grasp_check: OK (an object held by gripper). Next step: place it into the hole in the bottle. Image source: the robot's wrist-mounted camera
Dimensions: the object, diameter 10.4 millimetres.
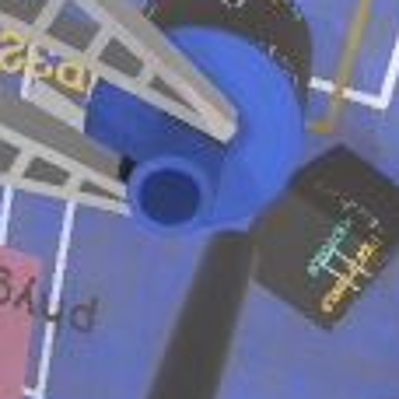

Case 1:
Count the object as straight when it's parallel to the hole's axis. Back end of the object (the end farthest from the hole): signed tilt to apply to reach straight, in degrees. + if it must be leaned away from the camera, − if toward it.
2°
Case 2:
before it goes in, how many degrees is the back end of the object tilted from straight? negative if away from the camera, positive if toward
+2°
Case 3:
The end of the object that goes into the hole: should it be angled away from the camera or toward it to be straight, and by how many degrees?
Toward the camera, 2°
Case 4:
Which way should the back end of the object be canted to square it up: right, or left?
It should be canted right.
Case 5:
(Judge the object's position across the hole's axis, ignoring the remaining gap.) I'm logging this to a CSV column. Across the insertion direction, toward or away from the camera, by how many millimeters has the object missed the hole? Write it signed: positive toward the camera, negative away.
-3.3
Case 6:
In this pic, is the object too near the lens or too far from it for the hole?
Too far
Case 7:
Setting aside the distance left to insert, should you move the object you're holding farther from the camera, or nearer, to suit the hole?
Nearer
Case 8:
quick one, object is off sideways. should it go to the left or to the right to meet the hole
to the left
